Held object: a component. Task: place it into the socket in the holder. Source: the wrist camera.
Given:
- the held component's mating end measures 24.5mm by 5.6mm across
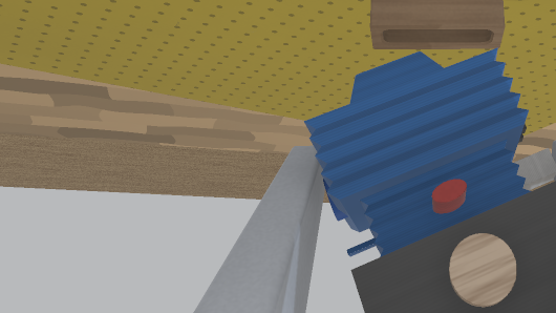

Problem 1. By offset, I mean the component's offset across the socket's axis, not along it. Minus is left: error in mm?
-12 mm
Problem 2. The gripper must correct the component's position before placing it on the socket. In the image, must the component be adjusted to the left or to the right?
To the right
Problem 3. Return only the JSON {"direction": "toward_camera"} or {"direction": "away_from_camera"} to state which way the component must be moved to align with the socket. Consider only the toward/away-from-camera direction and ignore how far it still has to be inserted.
{"direction": "away_from_camera"}
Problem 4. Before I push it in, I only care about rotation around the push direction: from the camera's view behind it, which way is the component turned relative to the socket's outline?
Counterclockwise
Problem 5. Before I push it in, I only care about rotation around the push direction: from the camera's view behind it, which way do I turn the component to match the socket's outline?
Clockwise
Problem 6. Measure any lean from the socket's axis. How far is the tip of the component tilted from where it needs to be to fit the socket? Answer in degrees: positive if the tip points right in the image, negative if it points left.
-21°
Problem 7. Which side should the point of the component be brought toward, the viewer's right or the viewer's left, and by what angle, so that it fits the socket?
The viewer's right, 21°
